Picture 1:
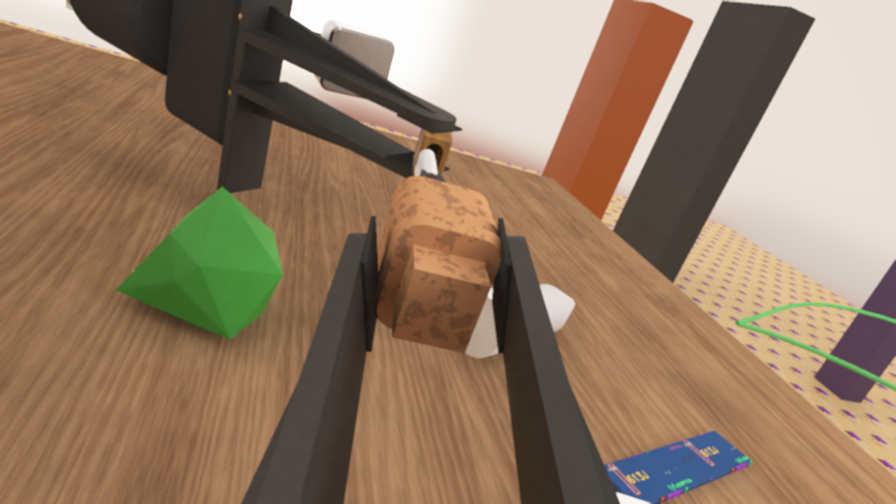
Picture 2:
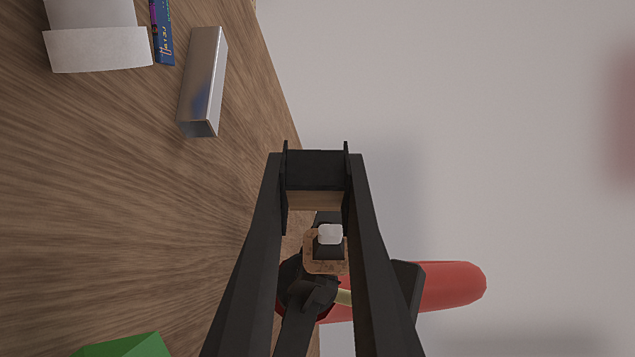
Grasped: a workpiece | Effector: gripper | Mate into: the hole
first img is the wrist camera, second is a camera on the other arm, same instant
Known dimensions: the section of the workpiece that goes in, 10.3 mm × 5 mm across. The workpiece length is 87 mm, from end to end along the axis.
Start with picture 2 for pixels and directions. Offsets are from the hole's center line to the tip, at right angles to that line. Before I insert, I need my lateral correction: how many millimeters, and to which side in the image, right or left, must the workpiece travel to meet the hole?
6.7 mm, left
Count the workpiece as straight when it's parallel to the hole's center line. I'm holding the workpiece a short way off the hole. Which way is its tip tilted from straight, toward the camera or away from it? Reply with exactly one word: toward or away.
toward
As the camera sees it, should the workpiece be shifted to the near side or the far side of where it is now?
the far side
